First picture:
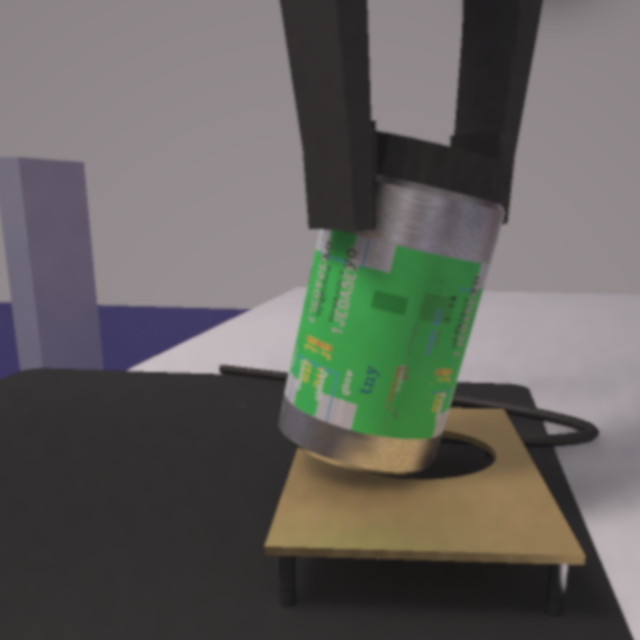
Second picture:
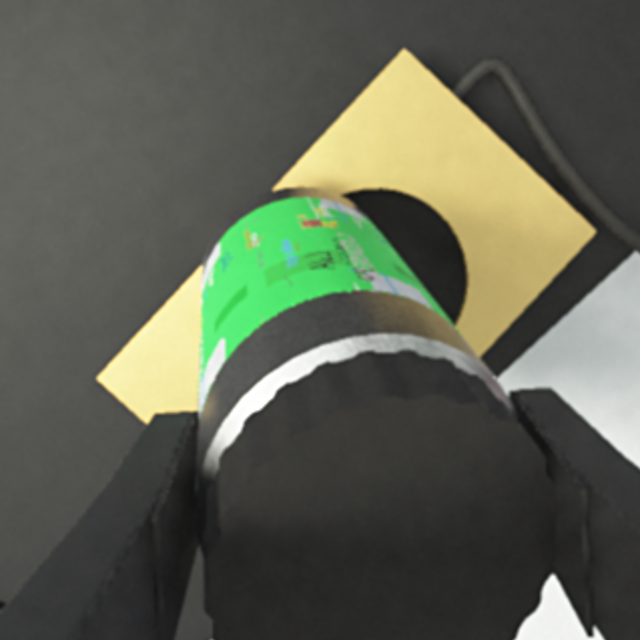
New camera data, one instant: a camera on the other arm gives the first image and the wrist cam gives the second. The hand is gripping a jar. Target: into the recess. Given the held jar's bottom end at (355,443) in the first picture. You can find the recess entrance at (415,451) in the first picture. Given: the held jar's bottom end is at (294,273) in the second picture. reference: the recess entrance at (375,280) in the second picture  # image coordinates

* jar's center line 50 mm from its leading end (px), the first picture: (388,310)
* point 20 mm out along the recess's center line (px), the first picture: (416,401)
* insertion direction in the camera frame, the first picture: [0.00, 0.95, 0.30]
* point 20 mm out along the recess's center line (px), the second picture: (383,299)
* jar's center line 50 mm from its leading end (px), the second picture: (324,361)
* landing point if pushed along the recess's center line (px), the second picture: (295,267)
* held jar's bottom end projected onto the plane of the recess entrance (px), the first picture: (355,462)

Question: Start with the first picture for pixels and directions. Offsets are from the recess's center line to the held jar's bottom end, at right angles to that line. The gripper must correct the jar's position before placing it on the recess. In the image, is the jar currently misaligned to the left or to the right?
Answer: To the left

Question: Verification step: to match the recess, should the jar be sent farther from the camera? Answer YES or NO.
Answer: YES
